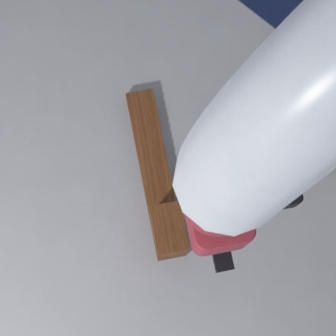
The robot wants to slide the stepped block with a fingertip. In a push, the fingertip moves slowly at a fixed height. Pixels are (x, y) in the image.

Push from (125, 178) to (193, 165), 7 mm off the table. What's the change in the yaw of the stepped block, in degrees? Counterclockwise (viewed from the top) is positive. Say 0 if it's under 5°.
-46

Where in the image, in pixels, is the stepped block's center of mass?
(162, 203)
